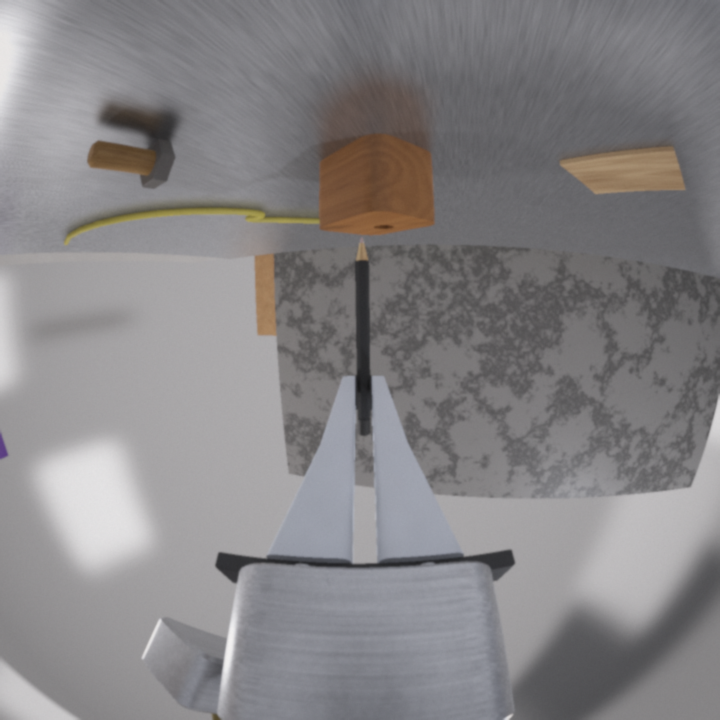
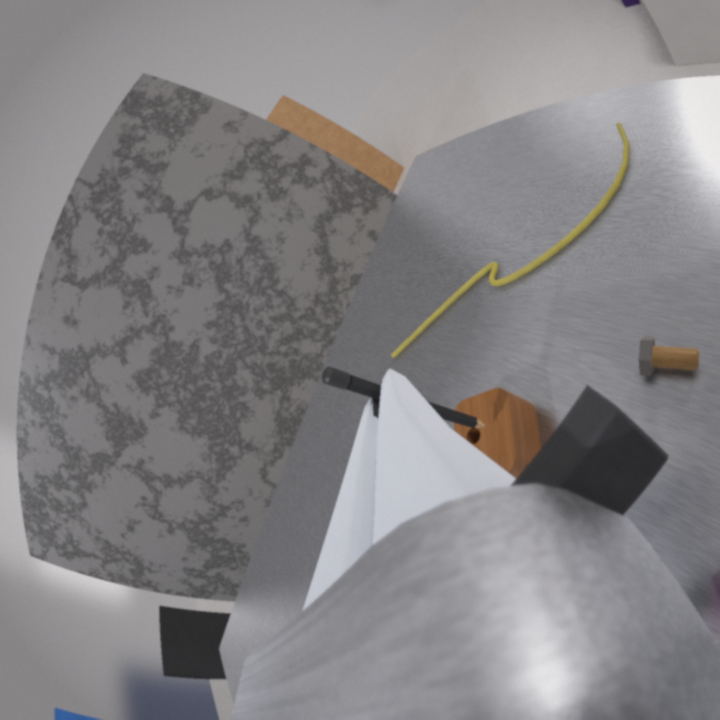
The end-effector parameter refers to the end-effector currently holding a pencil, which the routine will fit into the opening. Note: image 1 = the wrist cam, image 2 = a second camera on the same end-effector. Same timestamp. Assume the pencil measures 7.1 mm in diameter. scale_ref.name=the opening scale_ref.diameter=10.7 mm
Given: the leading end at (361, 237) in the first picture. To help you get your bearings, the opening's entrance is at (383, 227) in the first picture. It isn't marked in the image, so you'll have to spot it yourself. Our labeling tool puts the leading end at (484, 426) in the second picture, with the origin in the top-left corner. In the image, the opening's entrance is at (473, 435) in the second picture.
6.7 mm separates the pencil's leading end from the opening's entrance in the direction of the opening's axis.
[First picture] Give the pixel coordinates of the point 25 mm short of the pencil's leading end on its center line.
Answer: (362, 286)

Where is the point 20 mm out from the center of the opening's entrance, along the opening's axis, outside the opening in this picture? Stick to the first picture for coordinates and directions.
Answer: (384, 264)

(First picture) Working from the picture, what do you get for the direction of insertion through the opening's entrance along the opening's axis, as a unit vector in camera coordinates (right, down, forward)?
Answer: [-0.01, -0.98, -0.21]

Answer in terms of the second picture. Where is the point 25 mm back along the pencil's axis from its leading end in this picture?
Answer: (458, 417)

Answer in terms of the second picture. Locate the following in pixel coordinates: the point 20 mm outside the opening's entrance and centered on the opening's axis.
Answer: (453, 430)

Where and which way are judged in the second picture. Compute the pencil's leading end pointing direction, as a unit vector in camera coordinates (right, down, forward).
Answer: [0.81, 0.31, 0.49]

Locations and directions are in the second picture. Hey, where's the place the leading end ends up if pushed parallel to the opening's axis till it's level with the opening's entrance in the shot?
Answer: (491, 428)

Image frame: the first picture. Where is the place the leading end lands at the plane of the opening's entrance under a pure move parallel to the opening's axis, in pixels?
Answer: (361, 224)

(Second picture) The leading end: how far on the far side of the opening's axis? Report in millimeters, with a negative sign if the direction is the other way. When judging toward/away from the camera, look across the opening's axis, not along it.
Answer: -11.2

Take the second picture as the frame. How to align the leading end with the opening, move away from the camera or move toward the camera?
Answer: Away

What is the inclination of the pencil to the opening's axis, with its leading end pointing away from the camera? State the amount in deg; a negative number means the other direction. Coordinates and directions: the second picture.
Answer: 0

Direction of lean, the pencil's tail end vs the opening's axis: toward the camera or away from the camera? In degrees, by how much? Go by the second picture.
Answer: 0°

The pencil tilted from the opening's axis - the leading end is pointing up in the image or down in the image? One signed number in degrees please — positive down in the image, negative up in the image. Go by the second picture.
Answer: 0
